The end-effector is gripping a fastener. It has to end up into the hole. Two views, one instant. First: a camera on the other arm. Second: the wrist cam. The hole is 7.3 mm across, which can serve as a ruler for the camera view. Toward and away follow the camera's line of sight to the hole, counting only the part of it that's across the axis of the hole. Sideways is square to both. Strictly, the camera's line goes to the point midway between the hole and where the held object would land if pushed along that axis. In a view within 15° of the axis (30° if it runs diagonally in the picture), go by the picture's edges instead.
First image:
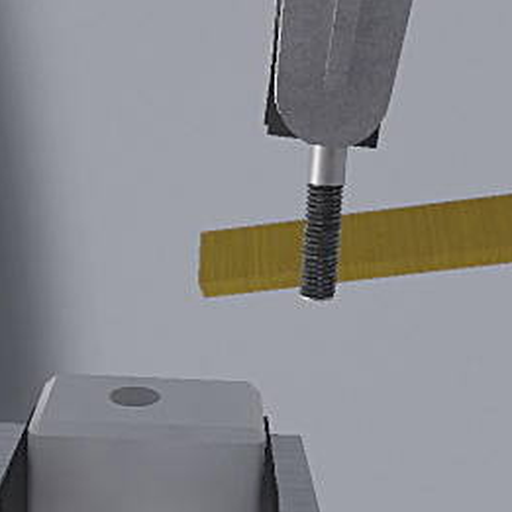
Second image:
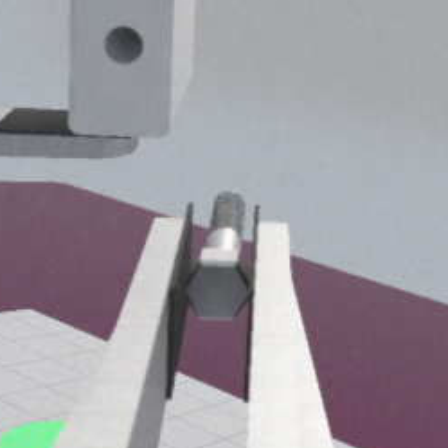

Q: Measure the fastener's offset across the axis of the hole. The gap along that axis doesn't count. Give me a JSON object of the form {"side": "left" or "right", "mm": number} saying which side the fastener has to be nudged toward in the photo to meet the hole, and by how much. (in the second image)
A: {"side": "left", "mm": 29}
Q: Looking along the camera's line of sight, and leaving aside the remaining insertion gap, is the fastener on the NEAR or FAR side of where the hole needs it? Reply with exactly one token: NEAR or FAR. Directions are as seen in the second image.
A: FAR
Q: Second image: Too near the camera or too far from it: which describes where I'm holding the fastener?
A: Too far from it.
